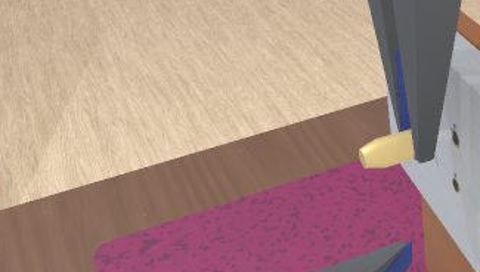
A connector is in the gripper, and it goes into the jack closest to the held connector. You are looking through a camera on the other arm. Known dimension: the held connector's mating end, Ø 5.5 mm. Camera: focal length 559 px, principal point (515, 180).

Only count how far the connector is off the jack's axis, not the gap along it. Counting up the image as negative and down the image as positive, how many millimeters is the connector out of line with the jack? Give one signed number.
-3 mm
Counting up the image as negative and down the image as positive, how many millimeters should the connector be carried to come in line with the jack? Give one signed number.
+3 mm
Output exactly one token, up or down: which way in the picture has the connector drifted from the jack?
up
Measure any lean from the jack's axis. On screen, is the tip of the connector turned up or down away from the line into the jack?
up
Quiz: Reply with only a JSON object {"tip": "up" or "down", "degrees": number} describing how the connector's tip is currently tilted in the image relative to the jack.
{"tip": "up", "degrees": 2}
